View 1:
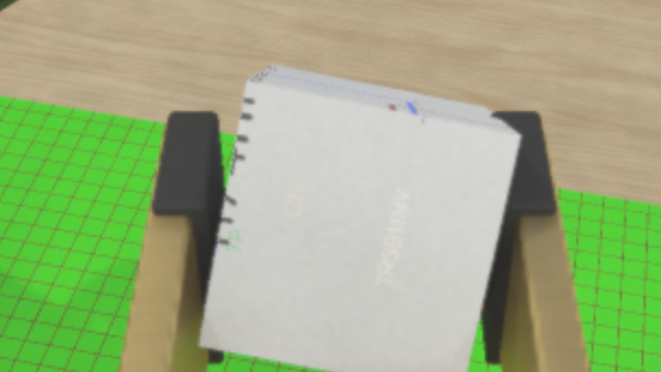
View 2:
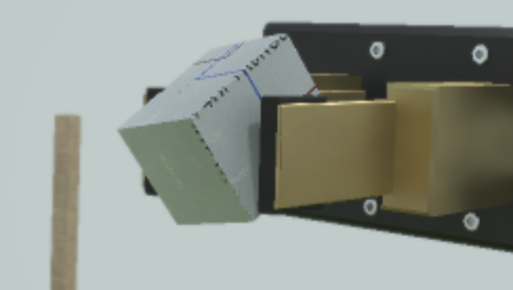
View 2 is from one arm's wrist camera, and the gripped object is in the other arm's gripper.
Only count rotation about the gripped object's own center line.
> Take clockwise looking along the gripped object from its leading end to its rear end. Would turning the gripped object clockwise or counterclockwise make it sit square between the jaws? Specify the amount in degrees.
clockwise, 11.4 deg
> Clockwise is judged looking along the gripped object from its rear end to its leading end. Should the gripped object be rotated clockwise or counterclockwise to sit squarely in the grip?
counterclockwise
